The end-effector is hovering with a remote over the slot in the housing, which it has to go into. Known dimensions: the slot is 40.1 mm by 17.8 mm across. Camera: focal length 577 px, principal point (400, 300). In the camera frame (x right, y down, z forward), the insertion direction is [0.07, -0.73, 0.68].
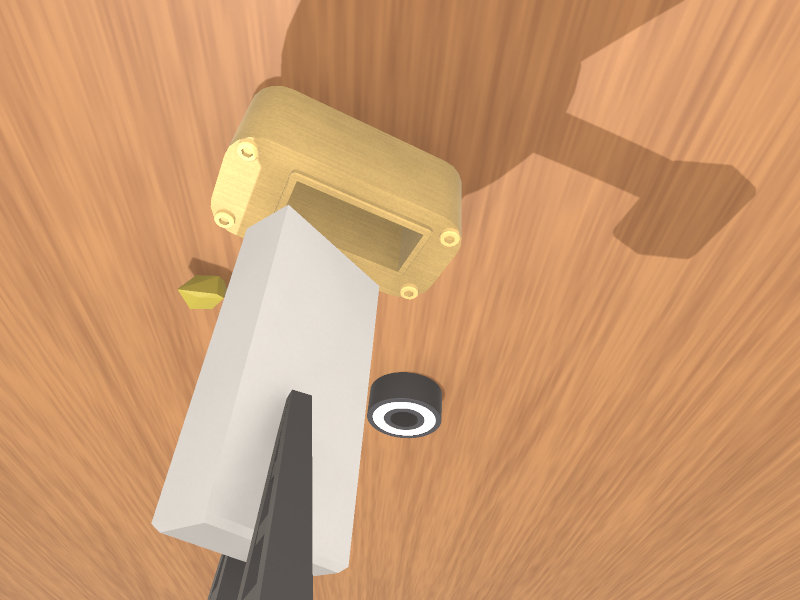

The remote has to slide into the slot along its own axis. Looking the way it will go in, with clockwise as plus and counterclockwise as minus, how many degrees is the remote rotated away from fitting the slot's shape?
+28°
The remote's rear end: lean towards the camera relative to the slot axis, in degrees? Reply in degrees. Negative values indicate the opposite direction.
-4
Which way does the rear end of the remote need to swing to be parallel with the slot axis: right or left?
left
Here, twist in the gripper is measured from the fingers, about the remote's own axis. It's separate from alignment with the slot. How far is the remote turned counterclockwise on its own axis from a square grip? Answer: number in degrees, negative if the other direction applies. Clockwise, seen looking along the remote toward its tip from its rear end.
-28
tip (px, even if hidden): (316, 255)
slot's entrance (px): (350, 229)
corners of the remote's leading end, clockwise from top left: (255, 226), (289, 206), (373, 281), (340, 296)
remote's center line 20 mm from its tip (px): (305, 310)
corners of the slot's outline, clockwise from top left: (296, 180), (423, 235), (397, 272), (278, 224)
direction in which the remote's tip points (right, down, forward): [0.06, -0.78, 0.62]
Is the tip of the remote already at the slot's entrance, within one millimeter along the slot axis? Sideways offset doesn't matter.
no
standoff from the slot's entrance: 13 mm
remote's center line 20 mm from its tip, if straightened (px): (303, 307)
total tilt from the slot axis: 4°
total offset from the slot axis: 8 mm
